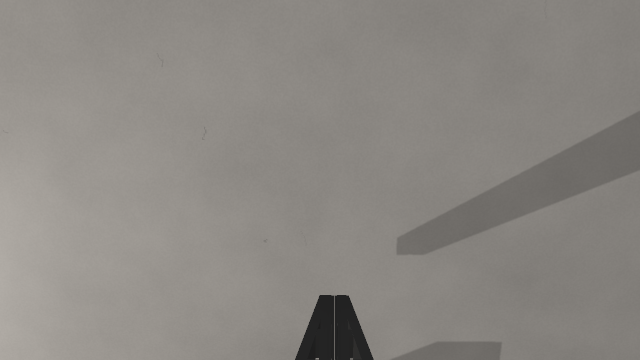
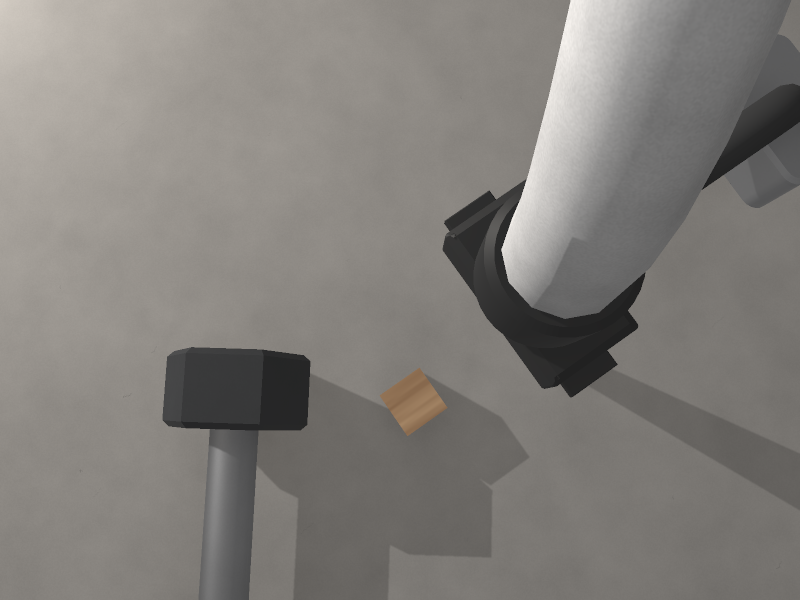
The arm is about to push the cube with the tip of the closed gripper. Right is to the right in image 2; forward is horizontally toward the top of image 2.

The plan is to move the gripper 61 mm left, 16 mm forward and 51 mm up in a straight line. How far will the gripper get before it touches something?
All the way
